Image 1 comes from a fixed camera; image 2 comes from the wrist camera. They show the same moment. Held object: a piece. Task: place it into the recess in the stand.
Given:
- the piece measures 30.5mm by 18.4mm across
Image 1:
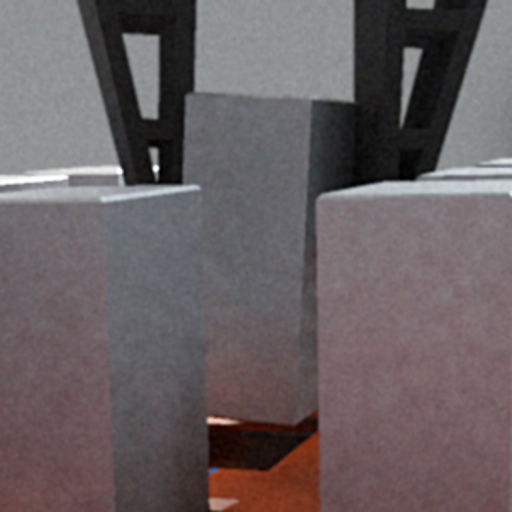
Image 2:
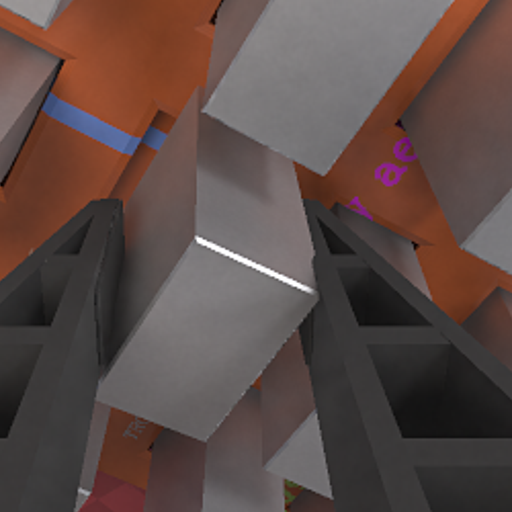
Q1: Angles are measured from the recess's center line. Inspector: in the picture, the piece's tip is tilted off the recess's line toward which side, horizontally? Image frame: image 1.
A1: Left
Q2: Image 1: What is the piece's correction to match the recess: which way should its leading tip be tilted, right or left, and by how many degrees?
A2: Right, 3.8 degrees
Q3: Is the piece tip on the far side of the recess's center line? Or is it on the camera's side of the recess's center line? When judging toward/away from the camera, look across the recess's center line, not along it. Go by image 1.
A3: far side
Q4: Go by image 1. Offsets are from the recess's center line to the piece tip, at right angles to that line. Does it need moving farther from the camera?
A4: No.
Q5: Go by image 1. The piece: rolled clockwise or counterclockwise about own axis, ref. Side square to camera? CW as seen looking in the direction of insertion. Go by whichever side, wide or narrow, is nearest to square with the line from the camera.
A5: clockwise
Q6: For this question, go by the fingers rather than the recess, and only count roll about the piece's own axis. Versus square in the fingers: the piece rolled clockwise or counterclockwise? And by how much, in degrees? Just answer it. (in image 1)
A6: clockwise, 29.1°
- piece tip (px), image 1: [263, 403]
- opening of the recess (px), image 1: [228, 440]
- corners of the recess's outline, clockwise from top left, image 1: [124, 460], [199, 416], [322, 421], [264, 467]
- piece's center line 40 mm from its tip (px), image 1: [276, 142]
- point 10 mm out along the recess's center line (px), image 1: [227, 374]
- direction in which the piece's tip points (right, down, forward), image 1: [-0.04, 0.98, 0.19]
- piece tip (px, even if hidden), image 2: [201, 169]
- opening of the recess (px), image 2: [166, 198]
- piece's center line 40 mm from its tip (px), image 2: [201, 314]
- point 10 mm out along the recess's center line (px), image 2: [160, 225]
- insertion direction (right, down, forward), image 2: [0.06, -0.43, 0.90]
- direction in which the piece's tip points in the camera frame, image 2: [0.00, -0.44, 0.90]
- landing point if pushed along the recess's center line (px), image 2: [202, 160]
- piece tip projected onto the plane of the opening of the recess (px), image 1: [264, 425]
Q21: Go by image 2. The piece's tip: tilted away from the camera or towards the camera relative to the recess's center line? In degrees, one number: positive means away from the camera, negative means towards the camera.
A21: -0.4
